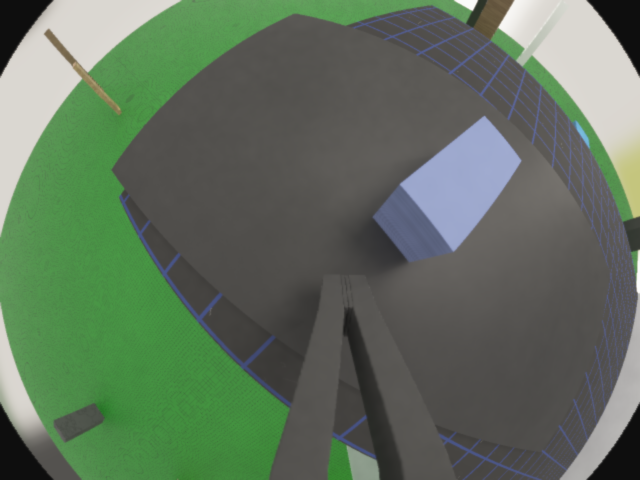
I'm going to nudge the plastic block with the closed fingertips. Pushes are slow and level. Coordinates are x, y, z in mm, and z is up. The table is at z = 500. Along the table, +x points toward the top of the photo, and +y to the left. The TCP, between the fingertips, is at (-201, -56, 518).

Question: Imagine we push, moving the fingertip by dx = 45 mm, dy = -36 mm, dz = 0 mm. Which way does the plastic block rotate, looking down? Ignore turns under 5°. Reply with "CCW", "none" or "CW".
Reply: CW

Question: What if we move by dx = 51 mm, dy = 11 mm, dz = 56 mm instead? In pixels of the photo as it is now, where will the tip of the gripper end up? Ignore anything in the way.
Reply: (320, 119)

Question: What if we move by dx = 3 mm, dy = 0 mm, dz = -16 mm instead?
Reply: (339, 284)

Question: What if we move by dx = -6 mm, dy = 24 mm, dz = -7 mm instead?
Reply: (295, 301)
